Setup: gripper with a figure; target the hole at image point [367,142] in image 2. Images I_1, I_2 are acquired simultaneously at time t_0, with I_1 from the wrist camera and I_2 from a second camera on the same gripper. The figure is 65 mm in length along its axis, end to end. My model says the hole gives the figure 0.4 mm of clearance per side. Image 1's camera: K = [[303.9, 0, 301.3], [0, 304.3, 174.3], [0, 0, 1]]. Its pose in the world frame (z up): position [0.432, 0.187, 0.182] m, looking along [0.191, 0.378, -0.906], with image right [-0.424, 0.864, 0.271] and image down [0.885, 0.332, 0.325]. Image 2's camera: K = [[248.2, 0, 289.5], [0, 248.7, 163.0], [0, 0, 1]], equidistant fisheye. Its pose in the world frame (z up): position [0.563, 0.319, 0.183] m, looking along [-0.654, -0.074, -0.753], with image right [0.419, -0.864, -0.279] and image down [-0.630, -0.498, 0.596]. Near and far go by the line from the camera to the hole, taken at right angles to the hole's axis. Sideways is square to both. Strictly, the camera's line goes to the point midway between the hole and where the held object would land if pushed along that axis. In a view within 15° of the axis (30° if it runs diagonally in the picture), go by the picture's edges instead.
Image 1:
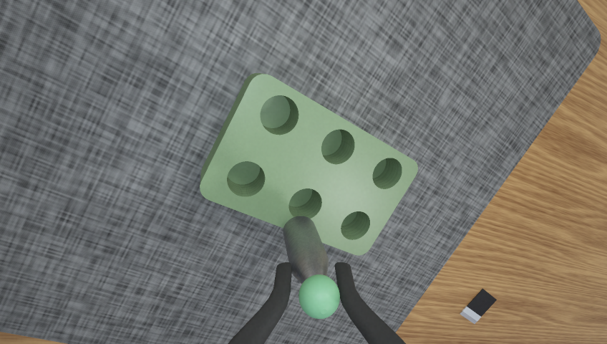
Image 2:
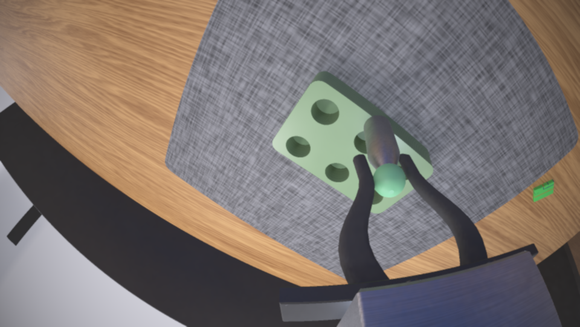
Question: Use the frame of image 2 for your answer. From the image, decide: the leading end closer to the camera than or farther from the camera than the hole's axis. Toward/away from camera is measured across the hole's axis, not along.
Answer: Closer
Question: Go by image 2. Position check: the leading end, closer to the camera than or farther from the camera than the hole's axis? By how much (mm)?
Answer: Closer, 14 mm
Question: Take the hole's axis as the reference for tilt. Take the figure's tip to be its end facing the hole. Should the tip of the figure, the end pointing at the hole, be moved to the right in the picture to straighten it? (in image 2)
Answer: Yes
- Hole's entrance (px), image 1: (305, 204)
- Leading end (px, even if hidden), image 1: (299, 230)
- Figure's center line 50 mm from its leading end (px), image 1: (316, 286)
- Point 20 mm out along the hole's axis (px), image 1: (316, 220)
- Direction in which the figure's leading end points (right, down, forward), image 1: [-0.16, -0.34, 0.93]
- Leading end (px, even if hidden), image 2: (377, 127)
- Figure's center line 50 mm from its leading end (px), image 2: (387, 173)
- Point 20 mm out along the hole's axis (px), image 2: (366, 158)
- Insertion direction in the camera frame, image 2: [0.28, -0.60, 0.75]
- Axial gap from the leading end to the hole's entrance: 2 mm
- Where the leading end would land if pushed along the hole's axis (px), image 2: (377, 125)
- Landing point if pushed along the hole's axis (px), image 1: (298, 228)
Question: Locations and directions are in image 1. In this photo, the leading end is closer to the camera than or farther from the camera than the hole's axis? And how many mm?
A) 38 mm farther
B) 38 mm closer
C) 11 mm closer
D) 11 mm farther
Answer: D
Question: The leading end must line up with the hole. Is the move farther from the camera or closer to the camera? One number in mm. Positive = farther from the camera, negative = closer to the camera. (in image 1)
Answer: -11
